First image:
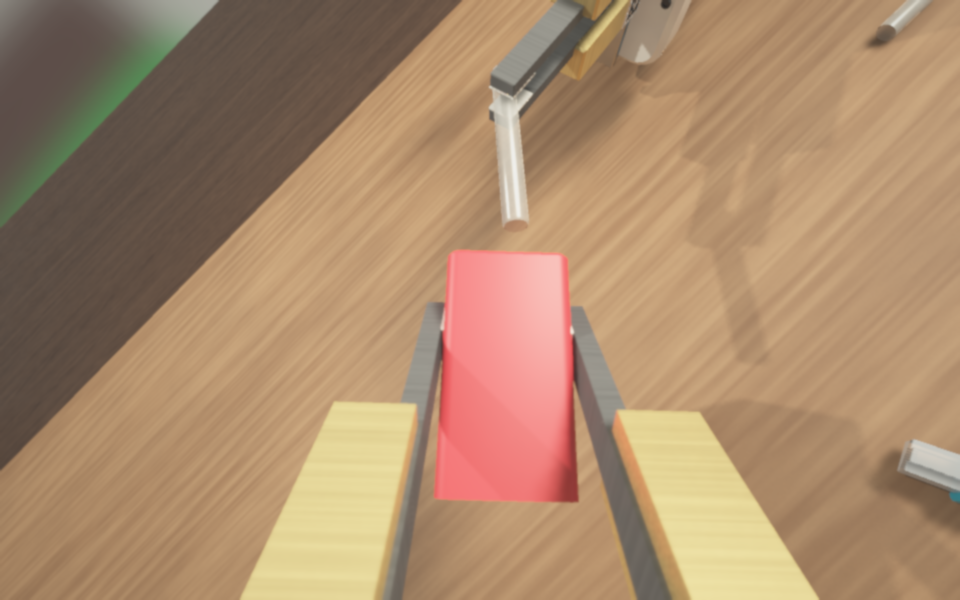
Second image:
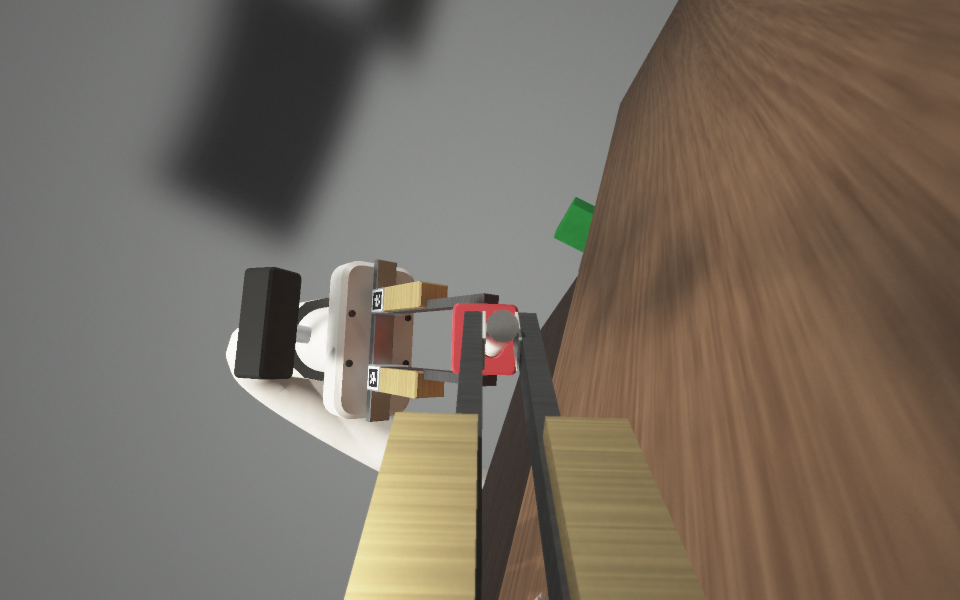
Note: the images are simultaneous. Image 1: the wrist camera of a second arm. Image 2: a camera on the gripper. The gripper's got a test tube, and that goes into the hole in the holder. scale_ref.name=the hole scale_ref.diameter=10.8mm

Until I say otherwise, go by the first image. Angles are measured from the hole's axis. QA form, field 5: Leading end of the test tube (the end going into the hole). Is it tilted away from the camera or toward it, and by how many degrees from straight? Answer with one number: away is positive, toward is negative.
-2°

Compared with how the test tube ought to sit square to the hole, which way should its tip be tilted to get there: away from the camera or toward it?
Away from the camera

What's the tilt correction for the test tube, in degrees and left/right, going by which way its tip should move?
4° left
